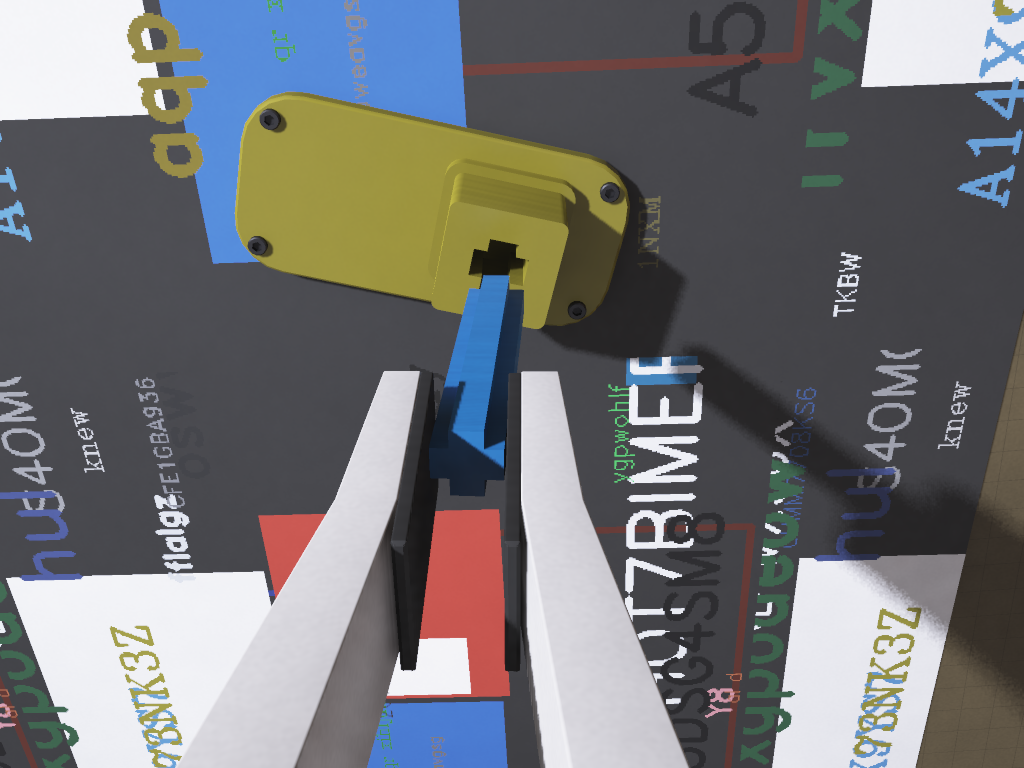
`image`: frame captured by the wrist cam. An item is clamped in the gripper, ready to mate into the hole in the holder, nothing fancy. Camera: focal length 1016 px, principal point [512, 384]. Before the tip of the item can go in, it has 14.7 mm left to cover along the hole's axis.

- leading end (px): [496, 301]
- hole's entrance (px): [498, 267]
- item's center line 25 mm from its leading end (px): [485, 362]
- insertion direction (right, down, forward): [0.01, -0.50, 0.86]
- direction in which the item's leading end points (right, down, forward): [0.06, -0.45, 0.89]
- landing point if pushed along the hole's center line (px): [498, 267]
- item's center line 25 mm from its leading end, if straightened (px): [492, 370]
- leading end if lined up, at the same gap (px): [496, 301]
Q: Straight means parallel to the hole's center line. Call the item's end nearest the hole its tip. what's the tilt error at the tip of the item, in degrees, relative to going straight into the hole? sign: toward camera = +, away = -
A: -3°
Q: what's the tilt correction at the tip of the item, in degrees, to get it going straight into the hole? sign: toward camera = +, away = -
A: +3°
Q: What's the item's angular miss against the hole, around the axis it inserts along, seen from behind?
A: 12 degrees counterclockwise
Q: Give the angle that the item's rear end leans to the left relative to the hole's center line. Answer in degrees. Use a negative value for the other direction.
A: 3
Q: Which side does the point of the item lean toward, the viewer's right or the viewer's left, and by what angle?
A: The viewer's right, 3°
